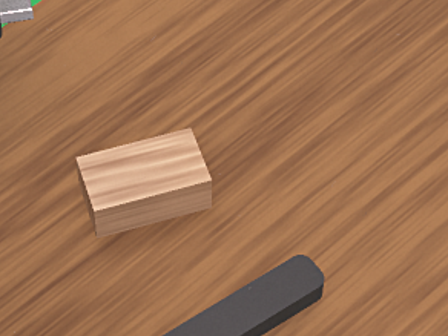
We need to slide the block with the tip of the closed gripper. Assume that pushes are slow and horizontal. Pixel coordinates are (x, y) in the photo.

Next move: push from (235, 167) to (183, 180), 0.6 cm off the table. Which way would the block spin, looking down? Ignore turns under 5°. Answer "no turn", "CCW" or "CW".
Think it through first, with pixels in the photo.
In the photo, it goes mostly left.
The center of mass is at (144, 182). Projected to the push's height, it's at (144, 190).
The push's line passes through the center of mass.
Pushing left, through the center of mass, slides it with almost no turn.
Answer: no turn
